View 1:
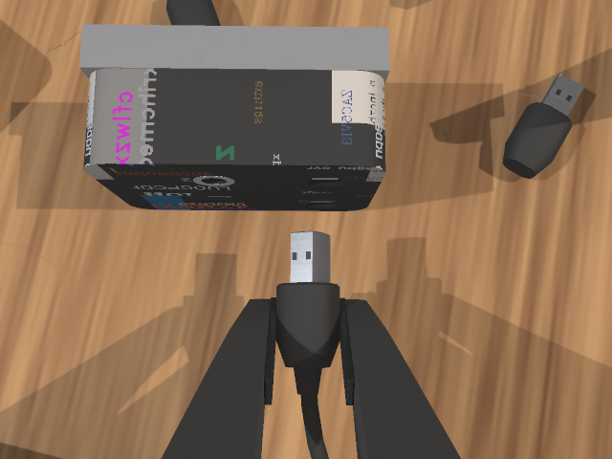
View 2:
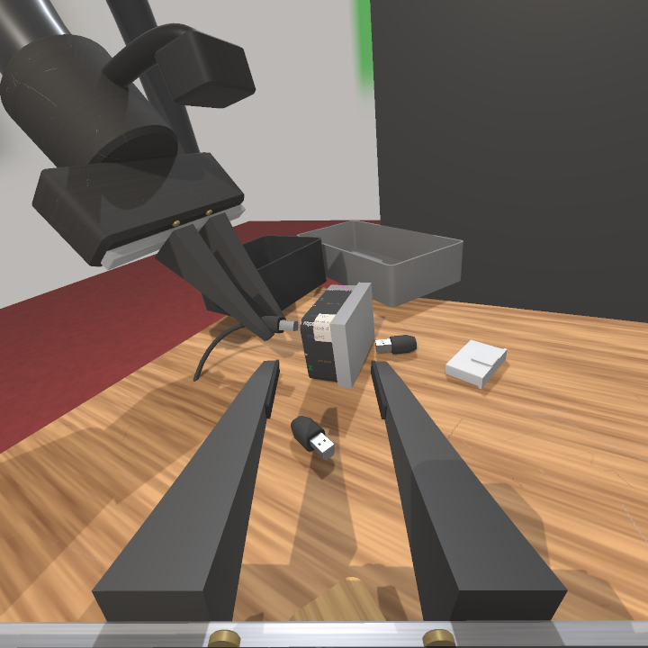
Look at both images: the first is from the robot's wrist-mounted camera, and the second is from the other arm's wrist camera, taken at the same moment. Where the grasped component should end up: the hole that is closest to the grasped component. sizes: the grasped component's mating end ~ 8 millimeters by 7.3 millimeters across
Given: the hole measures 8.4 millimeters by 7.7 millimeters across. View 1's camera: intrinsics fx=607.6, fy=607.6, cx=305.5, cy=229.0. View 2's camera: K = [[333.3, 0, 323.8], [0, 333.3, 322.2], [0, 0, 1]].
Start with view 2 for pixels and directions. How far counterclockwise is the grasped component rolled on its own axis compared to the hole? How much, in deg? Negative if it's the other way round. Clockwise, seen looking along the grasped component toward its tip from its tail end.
26.7

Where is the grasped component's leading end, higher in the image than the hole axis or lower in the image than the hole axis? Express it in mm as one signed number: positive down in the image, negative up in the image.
-2.6

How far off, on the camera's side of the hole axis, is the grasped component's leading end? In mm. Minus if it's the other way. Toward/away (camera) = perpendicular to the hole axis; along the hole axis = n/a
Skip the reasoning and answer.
-3.0

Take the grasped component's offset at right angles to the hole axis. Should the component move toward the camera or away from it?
toward
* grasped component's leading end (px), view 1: (308, 233)
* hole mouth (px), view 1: (325, 181)
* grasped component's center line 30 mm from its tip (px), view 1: (307, 363)
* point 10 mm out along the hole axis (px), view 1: (325, 222)
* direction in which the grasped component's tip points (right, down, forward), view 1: [0.01, -0.99, 0.17]
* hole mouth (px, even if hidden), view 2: (309, 330)
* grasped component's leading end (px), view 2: (295, 326)
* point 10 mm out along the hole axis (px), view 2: (297, 329)
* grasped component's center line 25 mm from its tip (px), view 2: (266, 323)
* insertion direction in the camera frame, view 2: [0.93, 0.06, -0.37]
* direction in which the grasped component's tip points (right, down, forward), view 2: [0.93, 0.06, -0.37]
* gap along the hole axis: 12.8 mm
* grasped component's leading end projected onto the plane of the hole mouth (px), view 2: (311, 327)
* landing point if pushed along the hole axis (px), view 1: (308, 181)

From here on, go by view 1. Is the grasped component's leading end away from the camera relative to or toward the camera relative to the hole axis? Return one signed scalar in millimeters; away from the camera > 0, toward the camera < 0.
-0.8

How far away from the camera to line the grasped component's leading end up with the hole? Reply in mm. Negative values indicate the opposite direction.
0.8
